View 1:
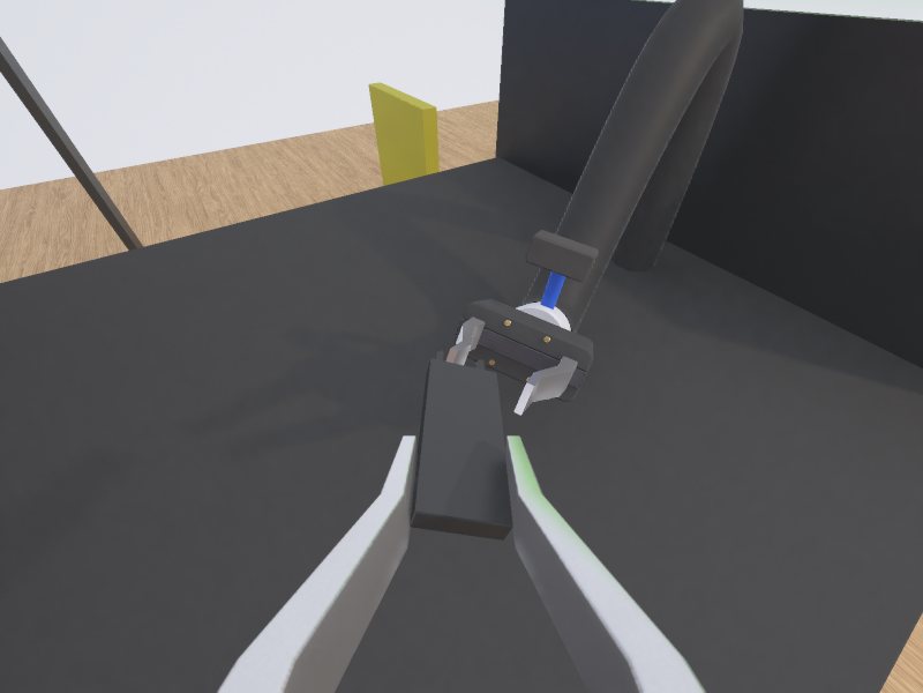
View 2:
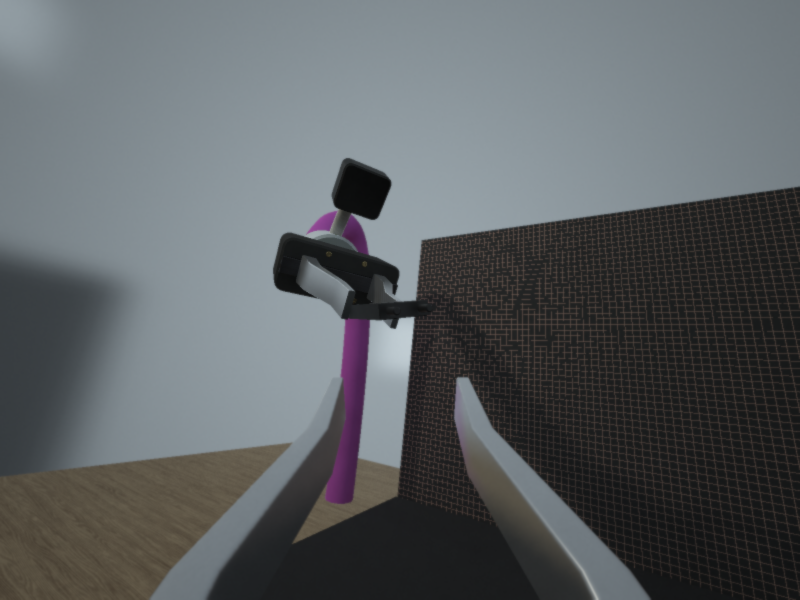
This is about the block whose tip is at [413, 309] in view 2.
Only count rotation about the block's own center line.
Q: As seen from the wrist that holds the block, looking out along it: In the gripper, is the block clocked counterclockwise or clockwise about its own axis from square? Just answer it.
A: Clockwise
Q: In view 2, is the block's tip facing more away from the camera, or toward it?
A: Toward
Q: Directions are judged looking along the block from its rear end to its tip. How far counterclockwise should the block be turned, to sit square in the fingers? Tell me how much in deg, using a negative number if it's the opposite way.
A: 16
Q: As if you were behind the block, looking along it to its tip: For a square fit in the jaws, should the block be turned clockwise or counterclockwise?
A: Counterclockwise
